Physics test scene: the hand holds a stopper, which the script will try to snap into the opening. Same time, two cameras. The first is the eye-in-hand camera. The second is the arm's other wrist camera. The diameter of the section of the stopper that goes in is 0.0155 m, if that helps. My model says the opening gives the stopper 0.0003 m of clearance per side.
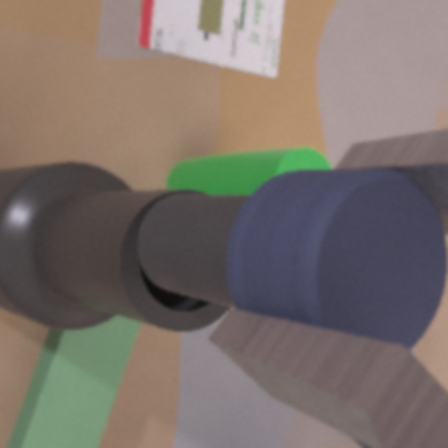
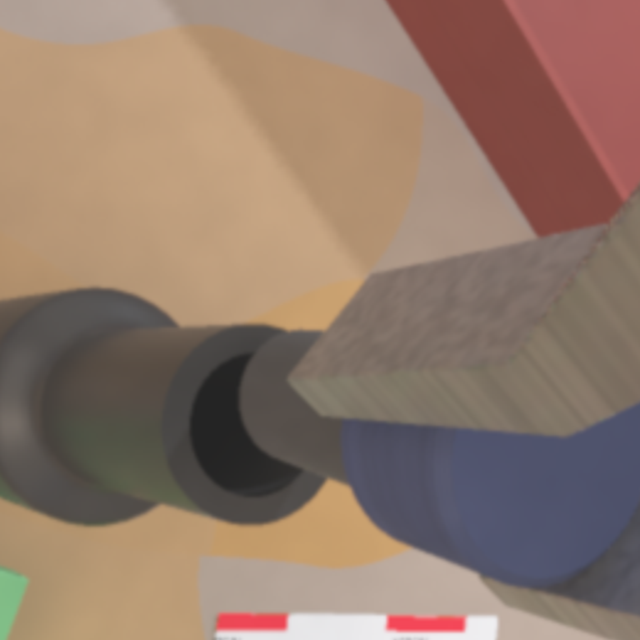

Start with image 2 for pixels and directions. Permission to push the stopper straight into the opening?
Not yet. Swing the stopper's tail end 4° toward the top of the picture, pivoting on its tip. Shift the stopper 4 mm toward the bottom of the picture and 3 mm toward the viewer. Then guide it straight in.
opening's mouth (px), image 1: (186, 261)
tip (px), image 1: (180, 243)
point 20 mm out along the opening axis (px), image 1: (254, 270)
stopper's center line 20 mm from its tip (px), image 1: (259, 253)
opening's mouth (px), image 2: (256, 425)
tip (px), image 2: (300, 395)
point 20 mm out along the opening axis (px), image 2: (350, 435)
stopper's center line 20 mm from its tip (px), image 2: (398, 417)
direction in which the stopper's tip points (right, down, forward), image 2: [-0.49, -0.14, 0.86]
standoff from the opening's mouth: 4 mm
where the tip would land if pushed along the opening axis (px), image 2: (281, 394)
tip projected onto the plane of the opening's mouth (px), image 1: (167, 242)
